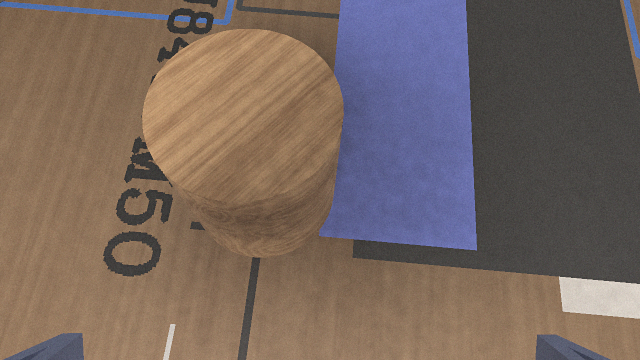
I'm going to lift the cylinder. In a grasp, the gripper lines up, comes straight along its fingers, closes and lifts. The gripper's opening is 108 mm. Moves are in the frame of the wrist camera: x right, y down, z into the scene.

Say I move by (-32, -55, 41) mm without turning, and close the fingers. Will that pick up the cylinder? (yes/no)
yes
